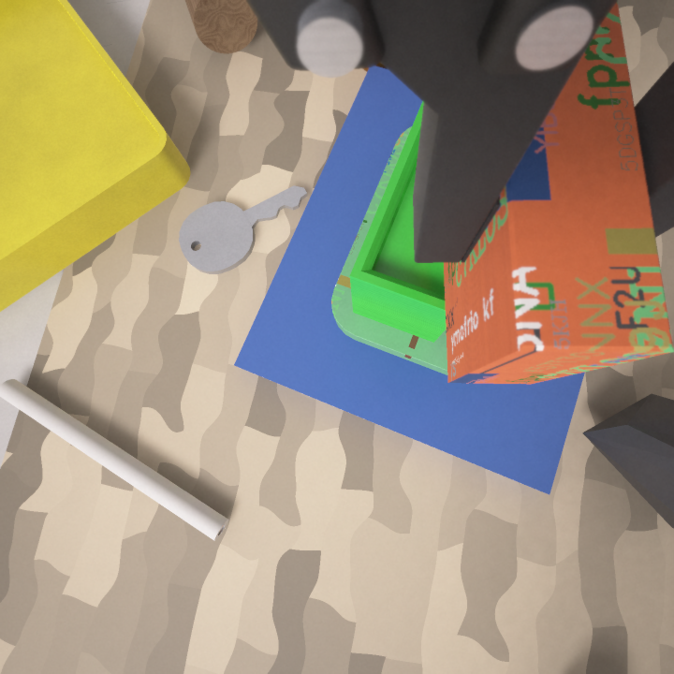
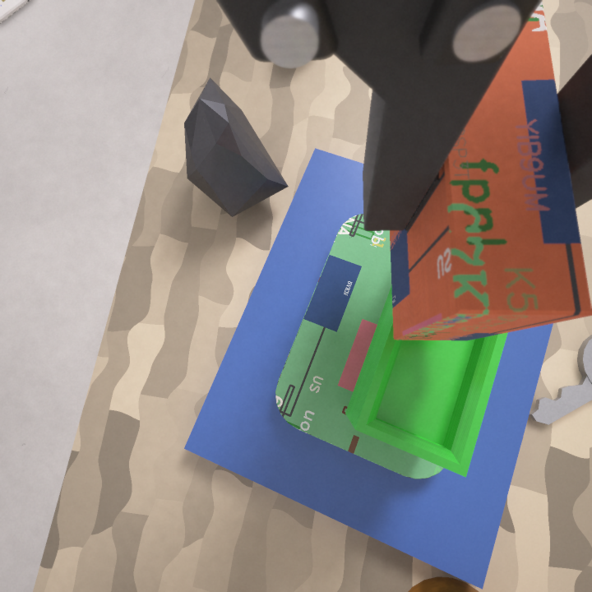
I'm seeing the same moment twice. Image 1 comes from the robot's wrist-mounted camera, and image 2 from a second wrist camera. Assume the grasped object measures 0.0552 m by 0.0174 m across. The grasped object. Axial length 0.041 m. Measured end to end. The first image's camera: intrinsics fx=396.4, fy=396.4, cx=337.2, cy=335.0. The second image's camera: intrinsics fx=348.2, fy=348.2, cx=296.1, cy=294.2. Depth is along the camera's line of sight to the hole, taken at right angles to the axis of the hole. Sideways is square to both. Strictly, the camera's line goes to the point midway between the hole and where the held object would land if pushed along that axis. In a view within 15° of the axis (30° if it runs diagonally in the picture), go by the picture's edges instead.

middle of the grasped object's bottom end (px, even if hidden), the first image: (481, 263)
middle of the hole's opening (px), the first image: (447, 179)
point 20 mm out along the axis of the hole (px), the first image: (468, 120)
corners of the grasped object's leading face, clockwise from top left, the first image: (441, 161), (509, 159), (527, 381), (449, 380)
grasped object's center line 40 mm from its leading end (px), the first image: (568, 146)
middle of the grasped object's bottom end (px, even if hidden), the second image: (423, 234)
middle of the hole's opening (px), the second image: (450, 326)
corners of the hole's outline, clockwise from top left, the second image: (446, 217), (517, 240), (453, 452), (376, 420)
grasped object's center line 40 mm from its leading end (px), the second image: (500, 133)
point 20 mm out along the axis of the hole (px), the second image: (486, 314)
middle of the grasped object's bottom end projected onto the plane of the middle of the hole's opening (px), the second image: (420, 238)
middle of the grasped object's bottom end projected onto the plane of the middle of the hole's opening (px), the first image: (478, 268)
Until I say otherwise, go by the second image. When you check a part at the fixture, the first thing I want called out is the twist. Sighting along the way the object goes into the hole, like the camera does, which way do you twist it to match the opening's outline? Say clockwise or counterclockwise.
clockwise
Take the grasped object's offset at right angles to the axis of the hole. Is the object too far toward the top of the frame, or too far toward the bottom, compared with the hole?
Too far toward the top
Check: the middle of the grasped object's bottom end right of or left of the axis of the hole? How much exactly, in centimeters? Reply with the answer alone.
left, 0.57 cm
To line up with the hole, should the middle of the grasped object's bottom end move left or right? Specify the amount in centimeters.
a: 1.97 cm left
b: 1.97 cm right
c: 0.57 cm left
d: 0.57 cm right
d
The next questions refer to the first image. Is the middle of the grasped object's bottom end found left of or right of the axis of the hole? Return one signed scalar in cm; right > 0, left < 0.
1.61
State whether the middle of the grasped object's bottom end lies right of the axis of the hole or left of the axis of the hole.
right
